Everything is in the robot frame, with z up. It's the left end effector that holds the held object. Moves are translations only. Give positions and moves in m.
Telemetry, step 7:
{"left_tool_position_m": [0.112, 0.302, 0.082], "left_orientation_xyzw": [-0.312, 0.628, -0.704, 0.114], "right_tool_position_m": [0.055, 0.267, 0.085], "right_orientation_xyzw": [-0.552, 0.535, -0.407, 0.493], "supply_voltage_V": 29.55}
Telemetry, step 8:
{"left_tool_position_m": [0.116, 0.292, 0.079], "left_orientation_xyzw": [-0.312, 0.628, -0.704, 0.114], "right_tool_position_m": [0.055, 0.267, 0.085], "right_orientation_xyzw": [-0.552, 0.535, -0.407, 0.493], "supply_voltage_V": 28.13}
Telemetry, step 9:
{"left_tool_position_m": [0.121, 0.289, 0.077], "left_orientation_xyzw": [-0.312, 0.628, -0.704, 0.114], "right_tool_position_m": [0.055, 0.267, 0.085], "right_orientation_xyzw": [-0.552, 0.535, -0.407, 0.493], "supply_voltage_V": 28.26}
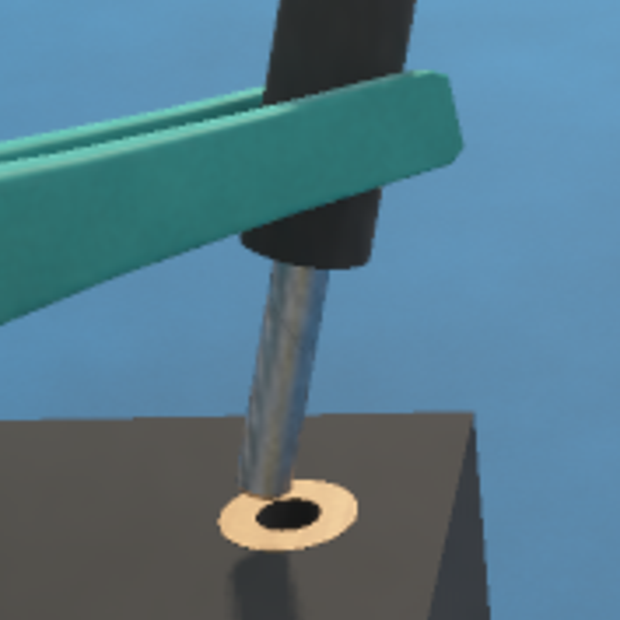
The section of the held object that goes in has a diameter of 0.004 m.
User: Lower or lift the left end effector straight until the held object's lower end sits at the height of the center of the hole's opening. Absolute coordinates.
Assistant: [0.121, 0.289, 0.074]
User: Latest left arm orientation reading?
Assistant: [-0.312, 0.628, -0.704, 0.114]
